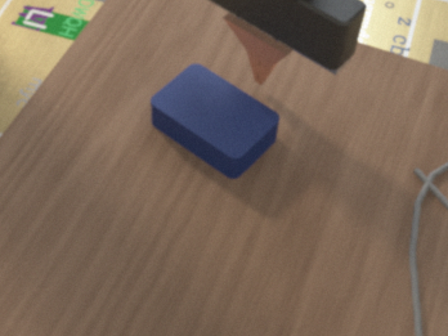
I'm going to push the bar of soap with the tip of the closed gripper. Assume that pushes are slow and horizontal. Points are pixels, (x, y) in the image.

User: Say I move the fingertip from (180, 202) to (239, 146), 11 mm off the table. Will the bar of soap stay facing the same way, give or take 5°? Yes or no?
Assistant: No
